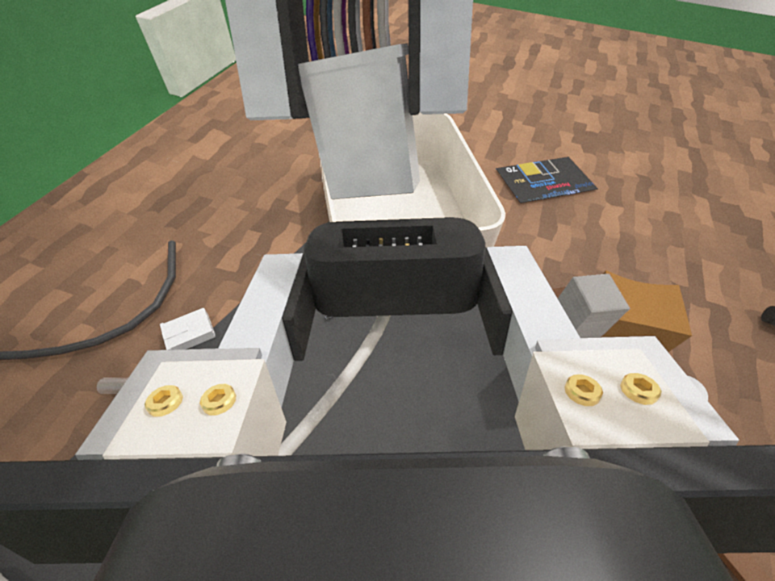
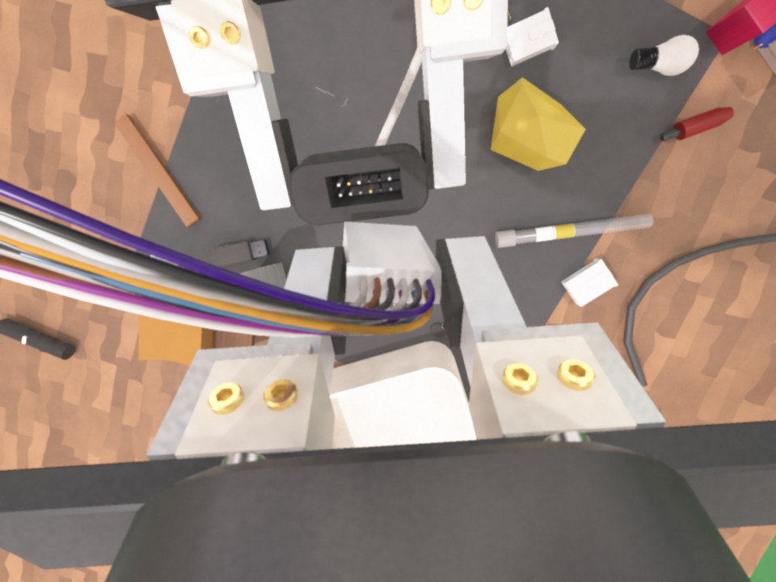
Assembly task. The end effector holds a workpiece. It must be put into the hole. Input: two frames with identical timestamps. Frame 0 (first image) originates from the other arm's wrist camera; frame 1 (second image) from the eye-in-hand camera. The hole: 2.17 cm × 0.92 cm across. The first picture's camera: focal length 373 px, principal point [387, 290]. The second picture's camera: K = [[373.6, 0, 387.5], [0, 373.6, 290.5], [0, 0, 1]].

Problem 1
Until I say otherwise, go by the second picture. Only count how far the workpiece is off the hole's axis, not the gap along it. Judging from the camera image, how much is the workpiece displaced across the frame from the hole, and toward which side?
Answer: 5 mm toward the right
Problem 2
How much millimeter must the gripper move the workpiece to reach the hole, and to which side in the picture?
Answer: 5 mm to the left
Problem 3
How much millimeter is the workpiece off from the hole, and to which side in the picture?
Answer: 5 mm to the right
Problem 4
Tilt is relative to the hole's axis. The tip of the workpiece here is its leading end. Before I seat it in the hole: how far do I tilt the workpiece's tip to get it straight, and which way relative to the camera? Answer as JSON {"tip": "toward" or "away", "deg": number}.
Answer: {"tip": "away", "deg": 1.8}
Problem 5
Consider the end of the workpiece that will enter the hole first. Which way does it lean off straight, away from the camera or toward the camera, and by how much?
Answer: Toward the camera, 1.8°
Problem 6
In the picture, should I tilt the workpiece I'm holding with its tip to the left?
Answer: No
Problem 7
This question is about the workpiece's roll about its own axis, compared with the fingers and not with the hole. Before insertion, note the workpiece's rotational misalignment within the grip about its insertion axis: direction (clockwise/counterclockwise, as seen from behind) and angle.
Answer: Clockwise, 10.8°
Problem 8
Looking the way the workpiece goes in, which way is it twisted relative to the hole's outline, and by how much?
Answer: Clockwise, 13.5°
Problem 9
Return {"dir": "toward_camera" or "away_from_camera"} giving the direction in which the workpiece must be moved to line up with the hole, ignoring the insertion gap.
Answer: {"dir": "toward_camera"}
